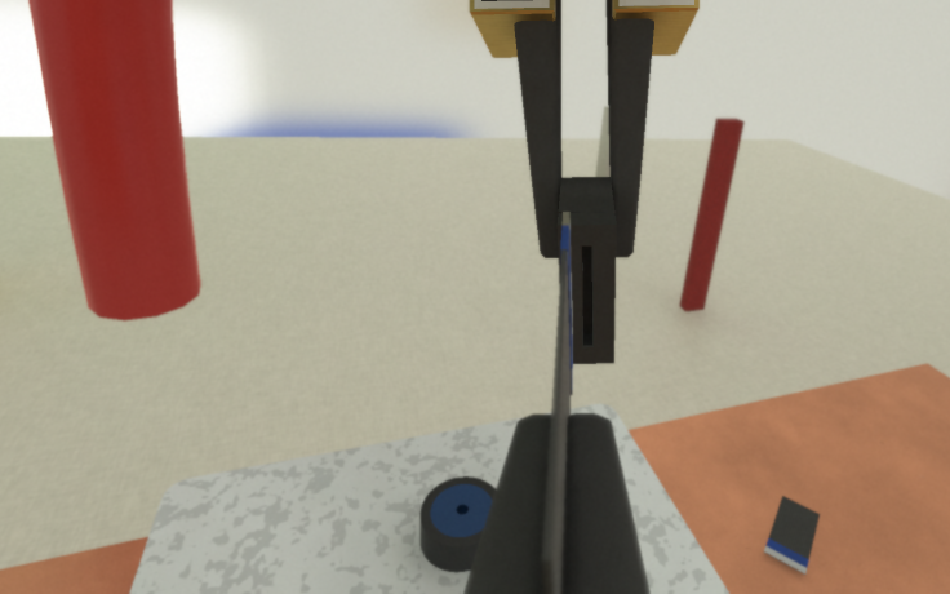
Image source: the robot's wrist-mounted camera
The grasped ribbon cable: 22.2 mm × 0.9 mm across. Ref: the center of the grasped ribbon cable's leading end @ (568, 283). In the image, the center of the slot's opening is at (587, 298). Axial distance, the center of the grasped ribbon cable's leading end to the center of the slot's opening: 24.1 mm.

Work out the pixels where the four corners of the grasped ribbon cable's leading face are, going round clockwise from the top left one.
(563, 212), (570, 212), (573, 345), (567, 346)
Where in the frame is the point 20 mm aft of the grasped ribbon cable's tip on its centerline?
(564, 383)
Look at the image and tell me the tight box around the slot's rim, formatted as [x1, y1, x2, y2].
[582, 246, 592, 346]
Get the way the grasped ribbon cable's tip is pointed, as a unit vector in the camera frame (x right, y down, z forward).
[0.01, -0.43, 0.90]
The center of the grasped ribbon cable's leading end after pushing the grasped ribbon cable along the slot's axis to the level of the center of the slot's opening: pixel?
(571, 209)
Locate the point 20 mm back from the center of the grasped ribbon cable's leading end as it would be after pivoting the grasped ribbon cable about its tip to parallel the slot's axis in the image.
(564, 383)
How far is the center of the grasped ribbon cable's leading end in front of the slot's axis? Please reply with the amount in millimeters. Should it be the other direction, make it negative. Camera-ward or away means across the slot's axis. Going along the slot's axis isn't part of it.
19.1
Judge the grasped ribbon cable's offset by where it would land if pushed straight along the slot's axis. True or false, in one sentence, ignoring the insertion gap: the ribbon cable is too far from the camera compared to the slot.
False, it is not too far from the camera.
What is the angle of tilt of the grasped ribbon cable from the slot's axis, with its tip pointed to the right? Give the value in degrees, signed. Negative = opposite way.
0
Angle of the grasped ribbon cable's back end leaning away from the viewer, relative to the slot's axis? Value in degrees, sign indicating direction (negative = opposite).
0
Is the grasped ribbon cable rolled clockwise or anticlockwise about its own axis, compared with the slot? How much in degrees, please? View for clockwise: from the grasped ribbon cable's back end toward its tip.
0°
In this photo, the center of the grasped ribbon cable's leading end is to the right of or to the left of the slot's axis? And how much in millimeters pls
3.1 mm left
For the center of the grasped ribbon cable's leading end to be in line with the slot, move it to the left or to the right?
Right
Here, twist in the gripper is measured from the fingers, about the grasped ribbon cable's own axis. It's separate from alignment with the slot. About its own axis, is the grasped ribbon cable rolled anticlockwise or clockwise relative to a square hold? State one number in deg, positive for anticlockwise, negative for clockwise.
0
